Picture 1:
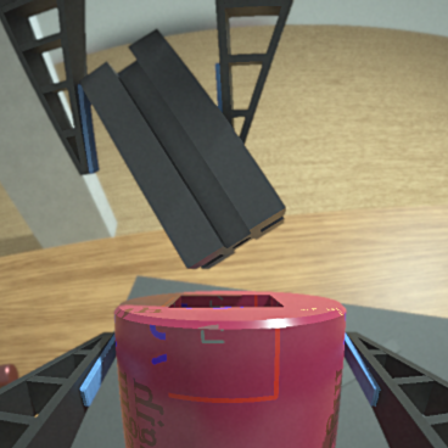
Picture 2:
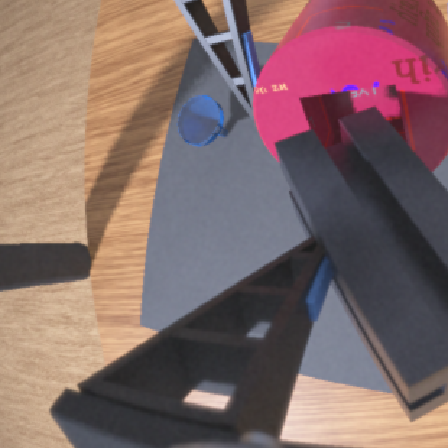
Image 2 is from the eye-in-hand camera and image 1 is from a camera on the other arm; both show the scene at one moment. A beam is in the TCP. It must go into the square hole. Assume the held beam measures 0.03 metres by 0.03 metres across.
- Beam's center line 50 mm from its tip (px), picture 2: [419, 295]
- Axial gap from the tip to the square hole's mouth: 17.2 mm
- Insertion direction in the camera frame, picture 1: [0.01, 1.00, 0.10]
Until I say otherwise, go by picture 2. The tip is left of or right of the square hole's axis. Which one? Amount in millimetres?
Left, 5.0 mm
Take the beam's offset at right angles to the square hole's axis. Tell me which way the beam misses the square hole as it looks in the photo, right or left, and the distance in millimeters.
Left, 5.0 millimeters
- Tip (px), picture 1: [241, 242]
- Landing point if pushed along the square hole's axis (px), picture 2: [341, 128]
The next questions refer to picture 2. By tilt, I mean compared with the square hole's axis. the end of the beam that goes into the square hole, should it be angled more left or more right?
right
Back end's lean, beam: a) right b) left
a
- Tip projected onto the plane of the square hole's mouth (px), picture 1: [241, 301]
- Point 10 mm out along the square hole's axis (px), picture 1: [225, 267]
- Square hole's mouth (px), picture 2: [357, 130]
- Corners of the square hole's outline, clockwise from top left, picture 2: [298, 97], [395, 84], [411, 161], [325, 170]
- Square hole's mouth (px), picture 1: [226, 300]
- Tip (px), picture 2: [332, 163]
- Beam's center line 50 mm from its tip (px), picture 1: [161, 116]
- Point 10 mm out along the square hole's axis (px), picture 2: [352, 150]
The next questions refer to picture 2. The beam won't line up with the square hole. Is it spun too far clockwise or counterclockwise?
It's spun 8° too far clockwise.
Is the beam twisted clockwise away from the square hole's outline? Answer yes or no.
Yes
